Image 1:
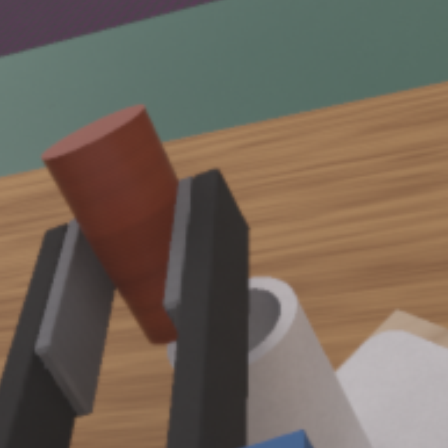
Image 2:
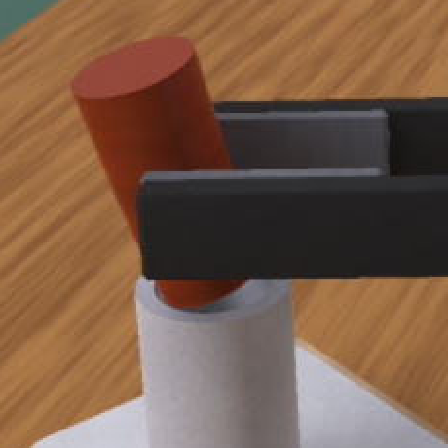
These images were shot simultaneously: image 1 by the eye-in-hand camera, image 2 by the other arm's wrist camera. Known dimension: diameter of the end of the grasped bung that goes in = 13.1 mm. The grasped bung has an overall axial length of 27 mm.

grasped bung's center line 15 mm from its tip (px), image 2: [166, 160]
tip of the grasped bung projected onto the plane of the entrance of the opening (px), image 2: [210, 302]
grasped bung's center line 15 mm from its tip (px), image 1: [135, 215]
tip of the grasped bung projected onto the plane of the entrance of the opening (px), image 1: [199, 337]
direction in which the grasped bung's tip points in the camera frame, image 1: [0.42, 0.89, 0.18]
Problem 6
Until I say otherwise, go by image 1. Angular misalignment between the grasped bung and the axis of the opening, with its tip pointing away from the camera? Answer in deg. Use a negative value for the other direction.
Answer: -14
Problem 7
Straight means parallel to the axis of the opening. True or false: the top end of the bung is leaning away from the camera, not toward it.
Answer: True
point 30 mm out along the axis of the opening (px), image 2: [196, 38]
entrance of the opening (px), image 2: [213, 283]
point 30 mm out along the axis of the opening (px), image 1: [126, 133]
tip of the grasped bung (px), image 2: [208, 277]
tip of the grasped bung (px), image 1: [188, 318]
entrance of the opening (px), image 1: [231, 325]
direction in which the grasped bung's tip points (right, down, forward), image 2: [0.28, 0.91, 0.31]
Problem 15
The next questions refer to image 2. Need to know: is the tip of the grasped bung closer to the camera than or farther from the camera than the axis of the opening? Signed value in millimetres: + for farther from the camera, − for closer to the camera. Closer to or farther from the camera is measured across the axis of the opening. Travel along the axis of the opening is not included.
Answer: -4.4
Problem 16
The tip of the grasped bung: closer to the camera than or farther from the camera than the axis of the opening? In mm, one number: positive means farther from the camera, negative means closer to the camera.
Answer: -4.4
